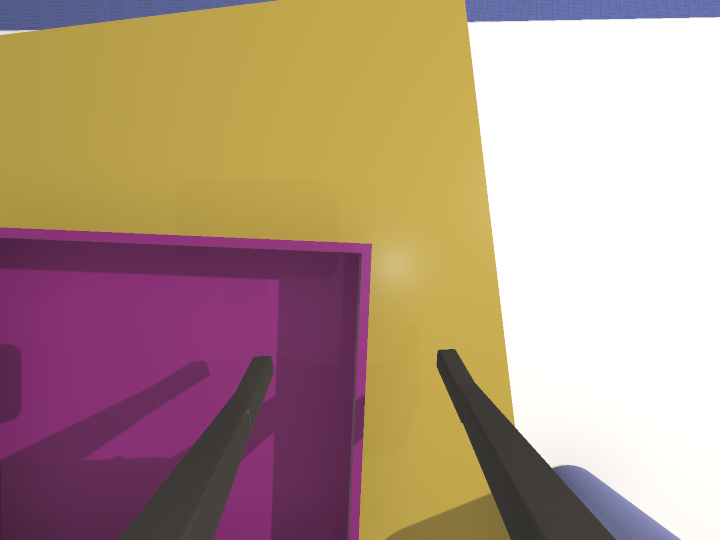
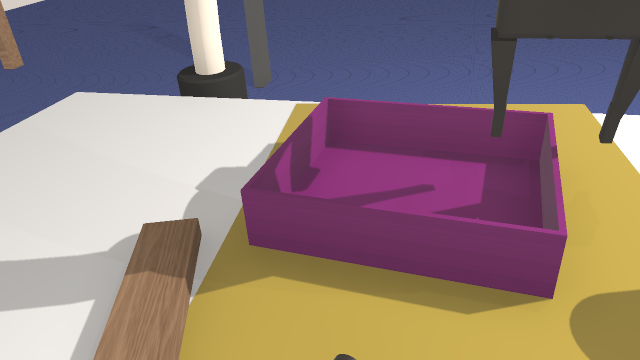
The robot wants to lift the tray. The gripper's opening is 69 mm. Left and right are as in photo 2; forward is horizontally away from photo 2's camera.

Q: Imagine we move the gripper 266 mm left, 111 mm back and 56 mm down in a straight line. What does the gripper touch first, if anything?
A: The tray
